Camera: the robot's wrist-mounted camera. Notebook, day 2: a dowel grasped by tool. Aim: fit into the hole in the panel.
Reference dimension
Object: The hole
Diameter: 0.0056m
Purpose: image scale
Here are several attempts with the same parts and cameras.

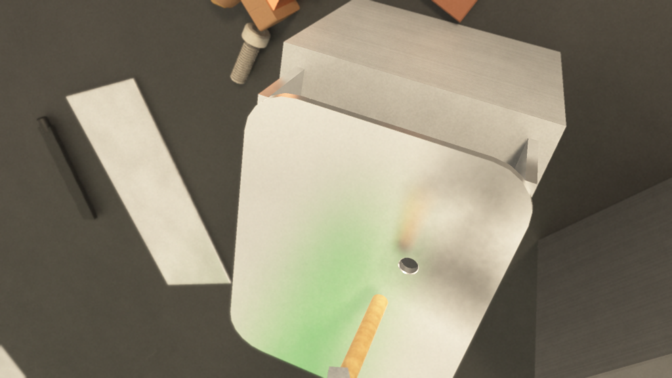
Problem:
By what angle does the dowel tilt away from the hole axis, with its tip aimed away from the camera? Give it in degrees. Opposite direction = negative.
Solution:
+2.1
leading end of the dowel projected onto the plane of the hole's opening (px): (391,271)

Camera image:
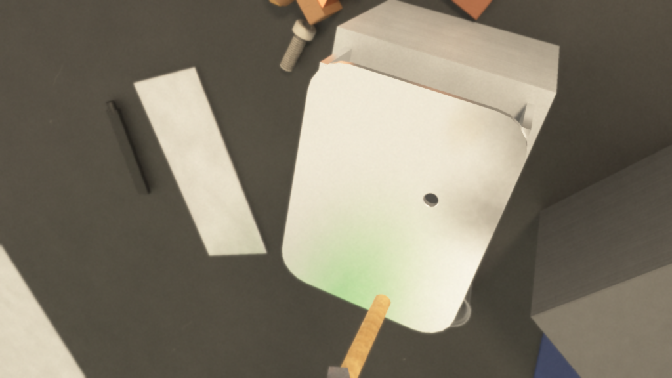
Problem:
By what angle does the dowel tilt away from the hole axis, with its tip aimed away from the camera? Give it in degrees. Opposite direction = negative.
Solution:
-0.3
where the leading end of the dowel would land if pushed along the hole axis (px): (430,199)

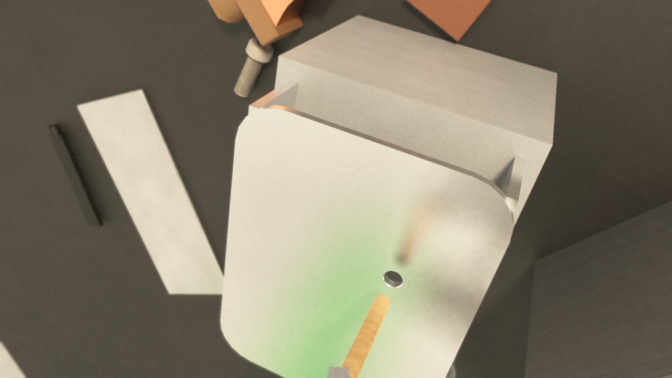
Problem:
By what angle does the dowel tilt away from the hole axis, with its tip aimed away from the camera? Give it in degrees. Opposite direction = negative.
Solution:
0.0
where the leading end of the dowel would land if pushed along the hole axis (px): (392,279)

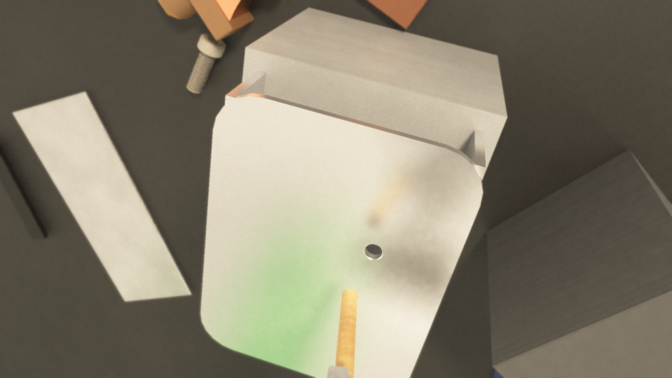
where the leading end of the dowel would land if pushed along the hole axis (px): (362,253)

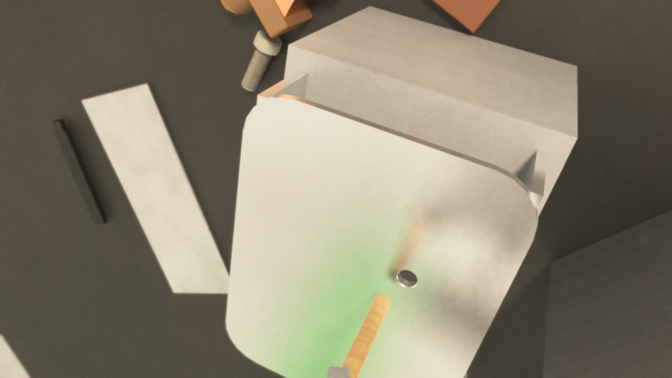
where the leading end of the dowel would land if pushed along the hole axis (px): (389,287)

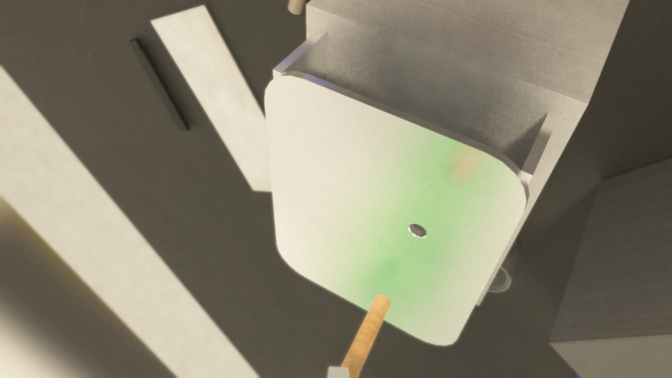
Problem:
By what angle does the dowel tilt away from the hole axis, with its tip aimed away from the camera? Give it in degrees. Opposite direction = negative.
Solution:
+18.9
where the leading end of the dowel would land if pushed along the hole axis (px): (422,233)

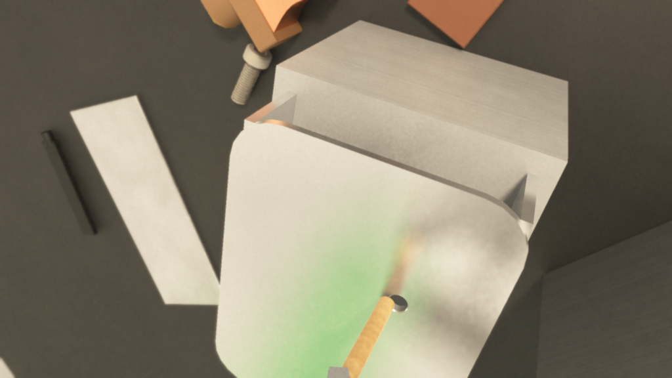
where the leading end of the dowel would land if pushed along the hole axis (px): (387,300)

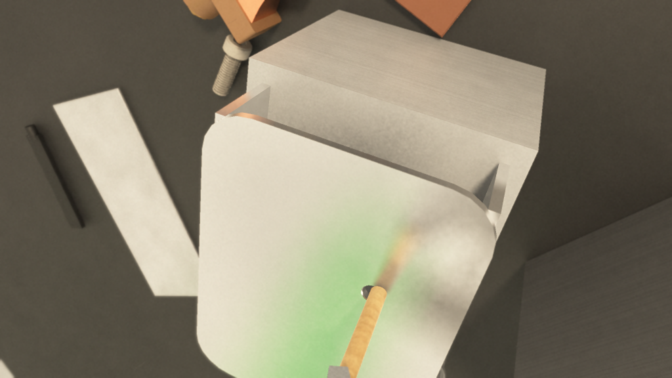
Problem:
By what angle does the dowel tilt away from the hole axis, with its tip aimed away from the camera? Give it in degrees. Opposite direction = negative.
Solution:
-2.5
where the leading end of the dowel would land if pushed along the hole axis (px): (379,291)
